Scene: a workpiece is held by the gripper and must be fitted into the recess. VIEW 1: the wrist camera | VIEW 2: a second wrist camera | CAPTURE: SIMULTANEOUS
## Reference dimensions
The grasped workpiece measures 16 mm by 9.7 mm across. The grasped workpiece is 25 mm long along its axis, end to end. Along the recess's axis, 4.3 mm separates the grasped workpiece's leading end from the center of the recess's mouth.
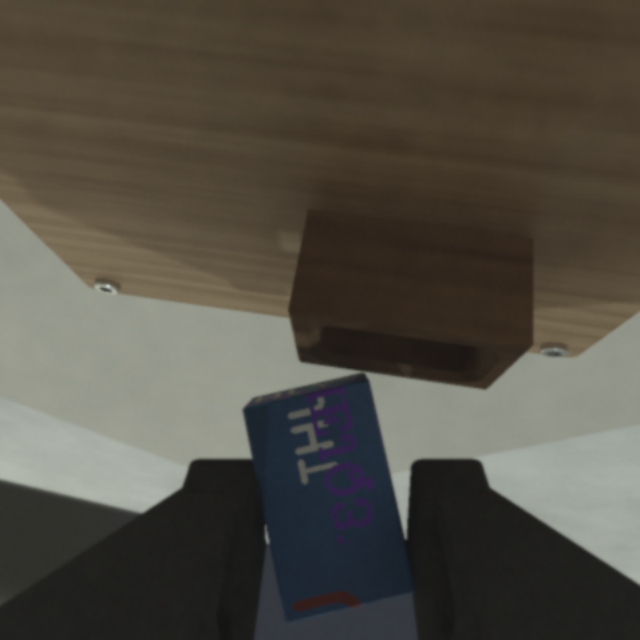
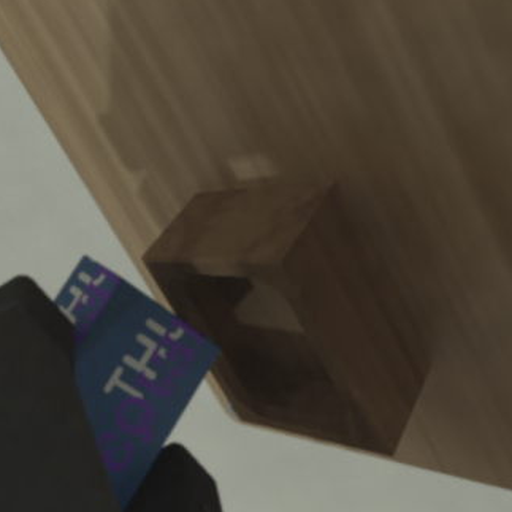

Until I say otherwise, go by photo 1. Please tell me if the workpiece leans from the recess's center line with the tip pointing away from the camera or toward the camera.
toward
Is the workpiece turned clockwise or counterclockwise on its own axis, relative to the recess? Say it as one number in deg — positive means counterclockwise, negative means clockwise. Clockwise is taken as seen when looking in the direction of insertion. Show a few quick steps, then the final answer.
Across its tip, its midline runs from [246, 402] to [366, 375]
Matched to the recess, that would run from [246, 402] to [366, 375]
So it's rolled about 0°
Answer: 0
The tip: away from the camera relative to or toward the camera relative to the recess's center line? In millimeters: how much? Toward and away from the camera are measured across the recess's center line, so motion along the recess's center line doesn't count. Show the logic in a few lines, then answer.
Photo 1: tip at [306, 388], recess at [399, 356]
Photo 2: tip at [152, 300], recess at [257, 353]
Let g be the gap along the axis, d the offset away from photo 1's camera, and s the offset to the right in photo 1
s ≈ -11.0 mm
In photo 1 it looks 5.6 mm out along the axis: 0.96 g + 0.28 d + 0.02 s = 5.6
In photo 2 it looks -12.1 mm across the axis (right is positive): -0.7 d + 0.71 s = -12.1
Solving: g = 4.3 mm, d = 6.1 mm
Answer: away, 6.1 mm
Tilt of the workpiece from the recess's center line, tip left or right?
left
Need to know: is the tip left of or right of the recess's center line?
left
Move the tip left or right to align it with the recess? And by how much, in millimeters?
right, 11.0 mm
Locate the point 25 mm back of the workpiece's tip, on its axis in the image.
[349, 586]
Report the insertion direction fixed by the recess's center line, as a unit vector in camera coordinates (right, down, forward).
[0.15, -0.89, 0.43]
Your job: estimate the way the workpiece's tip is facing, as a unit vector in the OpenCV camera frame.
[-0.22, -0.97, 0.10]
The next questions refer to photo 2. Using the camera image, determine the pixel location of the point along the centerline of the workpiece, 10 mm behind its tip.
[102, 378]
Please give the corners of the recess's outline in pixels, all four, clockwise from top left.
[170, 280], [269, 284], [352, 431], [247, 408]
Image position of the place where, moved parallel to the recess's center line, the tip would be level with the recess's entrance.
[172, 274]
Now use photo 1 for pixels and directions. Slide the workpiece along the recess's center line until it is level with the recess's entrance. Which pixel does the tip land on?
[312, 357]
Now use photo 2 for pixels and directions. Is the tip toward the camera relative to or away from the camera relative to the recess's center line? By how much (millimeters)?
toward, 2.3 mm
